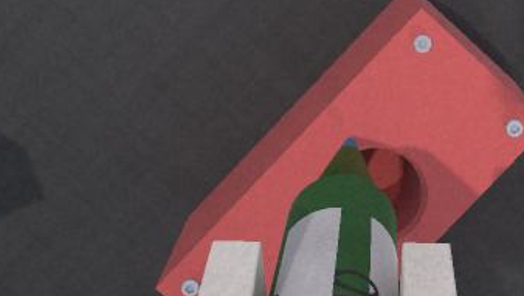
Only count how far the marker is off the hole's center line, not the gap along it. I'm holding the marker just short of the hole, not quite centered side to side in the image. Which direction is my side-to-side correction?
Rightward.
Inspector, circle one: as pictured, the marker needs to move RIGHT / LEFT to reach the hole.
Right
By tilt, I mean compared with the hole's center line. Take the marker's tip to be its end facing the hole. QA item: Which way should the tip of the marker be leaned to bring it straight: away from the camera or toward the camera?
The tip should be leaned 3° away from the camera.
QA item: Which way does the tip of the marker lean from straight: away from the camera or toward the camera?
The tip leans 3° toward the camera.
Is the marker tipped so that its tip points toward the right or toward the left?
Its tip points toward the right.
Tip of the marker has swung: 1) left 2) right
2
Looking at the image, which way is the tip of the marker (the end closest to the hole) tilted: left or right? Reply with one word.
right
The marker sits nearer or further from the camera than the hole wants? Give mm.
Nearer, 13.6 mm.
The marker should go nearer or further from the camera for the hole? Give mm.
Further, 13.6 mm.
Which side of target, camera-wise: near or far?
Near.
